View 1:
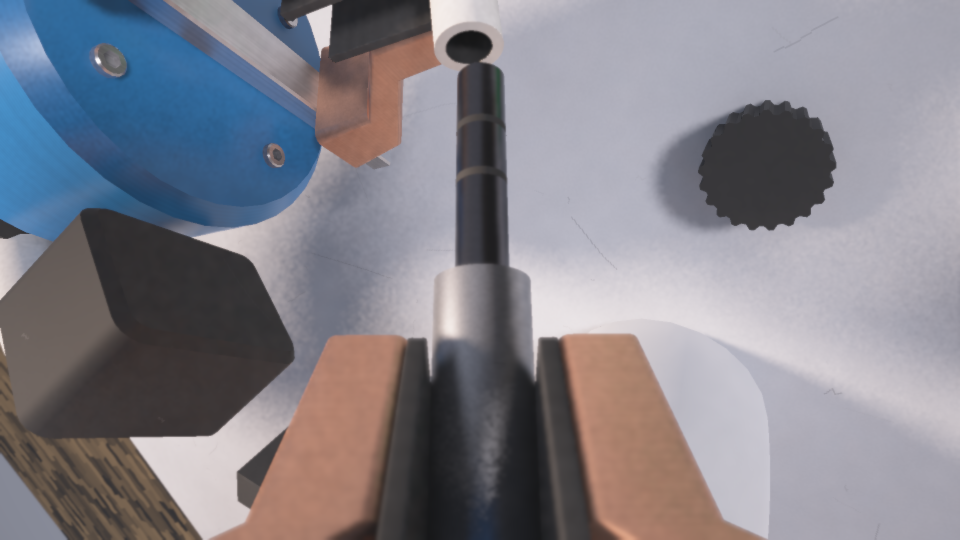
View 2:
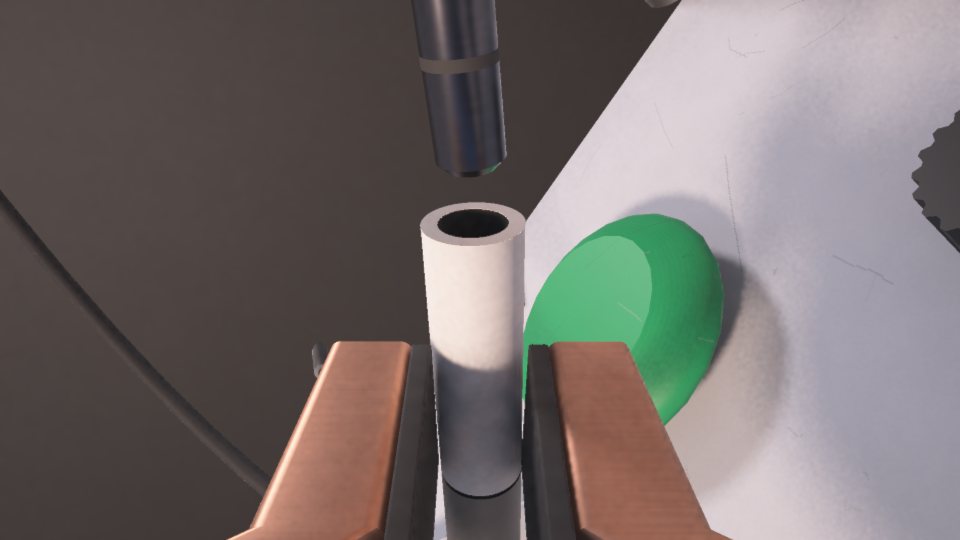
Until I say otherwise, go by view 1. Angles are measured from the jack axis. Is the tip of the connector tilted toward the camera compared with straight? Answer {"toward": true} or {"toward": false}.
{"toward": false}
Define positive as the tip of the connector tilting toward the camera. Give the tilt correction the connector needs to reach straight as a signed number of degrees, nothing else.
3
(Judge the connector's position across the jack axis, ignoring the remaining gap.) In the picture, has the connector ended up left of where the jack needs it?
No
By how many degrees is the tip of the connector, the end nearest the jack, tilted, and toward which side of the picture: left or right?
5° to the right
